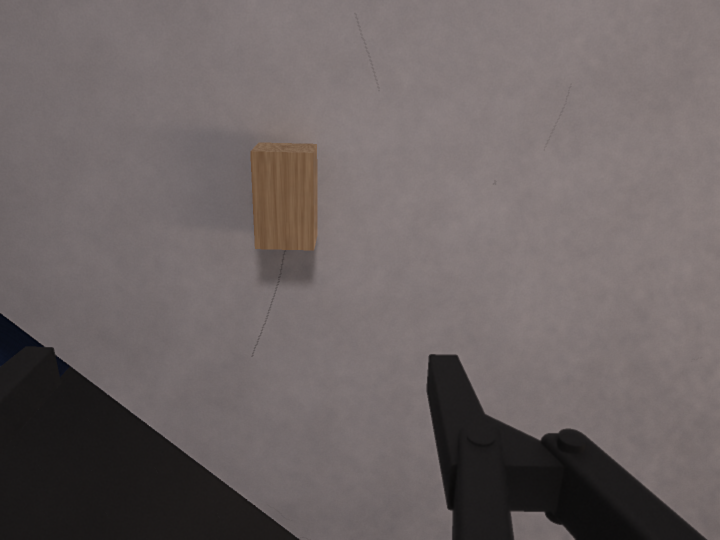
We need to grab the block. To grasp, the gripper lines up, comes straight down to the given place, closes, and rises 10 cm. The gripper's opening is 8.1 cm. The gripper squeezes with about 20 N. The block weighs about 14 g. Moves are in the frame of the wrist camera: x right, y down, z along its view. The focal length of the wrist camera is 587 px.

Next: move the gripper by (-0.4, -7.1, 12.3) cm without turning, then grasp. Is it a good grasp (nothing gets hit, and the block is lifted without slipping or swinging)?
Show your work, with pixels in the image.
Open fingertips: (196, 153) and (385, 156)
Their height above the table: 0.9 cm
Way in: clear.
The fingers overlap it by 1.2 cm from their tips.
Width at the pads: 2.5 cm
Once gripped, the pads press on it head-on.
Weight: about 14 g
Center of mass: (286, 196), 1.9 cm horizontally from the middle of where it's gripped
The pads can hold that.
Answer: Yes.
